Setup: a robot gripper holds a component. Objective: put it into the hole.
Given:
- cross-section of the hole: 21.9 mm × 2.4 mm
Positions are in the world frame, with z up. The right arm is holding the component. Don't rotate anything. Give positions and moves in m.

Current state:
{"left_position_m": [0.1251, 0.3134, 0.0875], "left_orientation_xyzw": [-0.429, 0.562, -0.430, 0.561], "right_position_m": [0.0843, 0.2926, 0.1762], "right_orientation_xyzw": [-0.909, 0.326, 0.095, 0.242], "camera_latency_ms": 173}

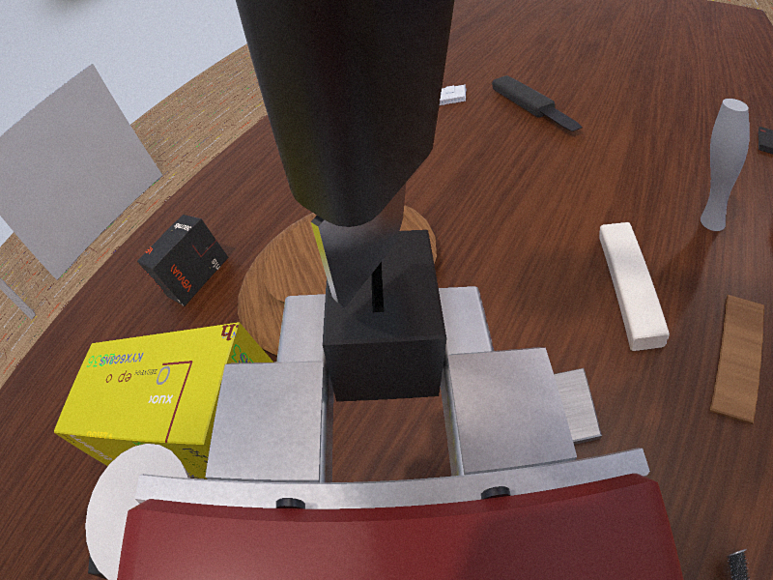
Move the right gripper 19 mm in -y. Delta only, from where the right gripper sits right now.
[0.0000, -0.0190, 0.0000]
